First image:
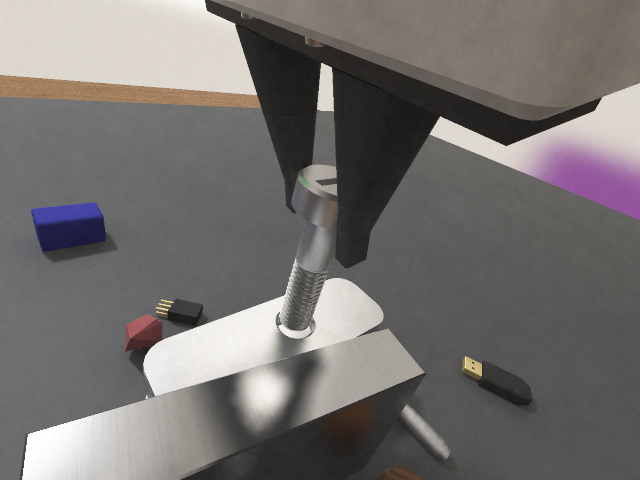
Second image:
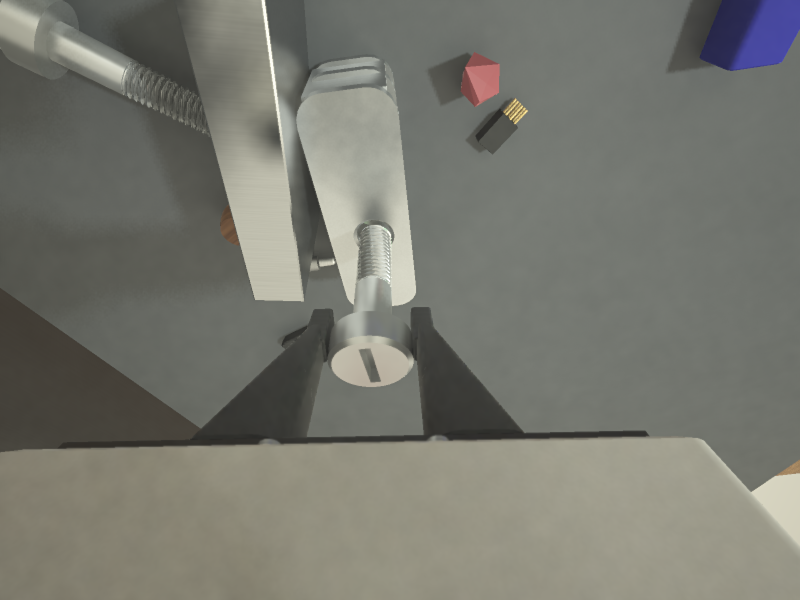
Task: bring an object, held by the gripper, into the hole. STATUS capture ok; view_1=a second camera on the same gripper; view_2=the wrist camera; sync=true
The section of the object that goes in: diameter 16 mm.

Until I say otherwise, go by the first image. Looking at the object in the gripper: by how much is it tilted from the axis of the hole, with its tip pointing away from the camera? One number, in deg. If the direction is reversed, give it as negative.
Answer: +1
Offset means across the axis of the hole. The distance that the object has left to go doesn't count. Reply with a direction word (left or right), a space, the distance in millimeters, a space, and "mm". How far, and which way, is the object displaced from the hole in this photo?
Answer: left 0.9 mm
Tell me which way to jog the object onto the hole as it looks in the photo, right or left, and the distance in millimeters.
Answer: Right, 0.9 millimeters
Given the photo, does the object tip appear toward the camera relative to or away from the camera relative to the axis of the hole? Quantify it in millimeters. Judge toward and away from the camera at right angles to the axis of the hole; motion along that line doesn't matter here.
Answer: away, 0.2 mm
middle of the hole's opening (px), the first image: (295, 322)
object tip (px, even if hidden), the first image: (294, 319)
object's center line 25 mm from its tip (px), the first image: (306, 281)
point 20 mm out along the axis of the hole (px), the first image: (304, 292)
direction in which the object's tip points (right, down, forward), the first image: [-0.25, 0.81, 0.53]
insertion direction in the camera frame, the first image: [-0.24, 0.82, 0.51]
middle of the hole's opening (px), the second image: (374, 236)
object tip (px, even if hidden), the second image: (375, 237)
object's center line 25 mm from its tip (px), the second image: (374, 270)
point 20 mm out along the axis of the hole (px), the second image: (374, 262)
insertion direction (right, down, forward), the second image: [-0.05, -0.71, 0.70]
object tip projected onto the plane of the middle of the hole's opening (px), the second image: (375, 235)
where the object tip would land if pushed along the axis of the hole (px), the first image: (294, 321)
